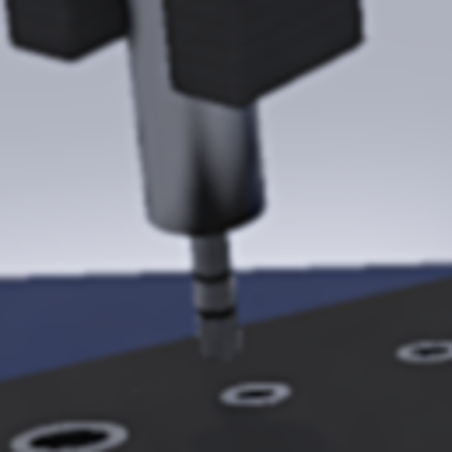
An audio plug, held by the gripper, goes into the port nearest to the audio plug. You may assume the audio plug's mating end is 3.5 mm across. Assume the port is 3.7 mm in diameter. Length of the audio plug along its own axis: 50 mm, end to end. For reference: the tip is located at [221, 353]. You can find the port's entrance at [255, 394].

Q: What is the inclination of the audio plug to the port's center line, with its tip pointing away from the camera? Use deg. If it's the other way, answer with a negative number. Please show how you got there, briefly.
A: If it were straight, the audio plug would be seen about 76° from end-on
It's seen about 61° from end-on
Its upper end leans 76 - 61 = 15° towards the camera, so its tip points away from the camera
=> 15

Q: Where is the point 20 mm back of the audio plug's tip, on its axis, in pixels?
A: [199, 145]

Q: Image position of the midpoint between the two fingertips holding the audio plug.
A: [184, 47]

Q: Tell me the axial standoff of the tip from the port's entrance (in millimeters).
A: 3.6 mm

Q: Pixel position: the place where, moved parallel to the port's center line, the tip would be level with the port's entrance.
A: [224, 393]
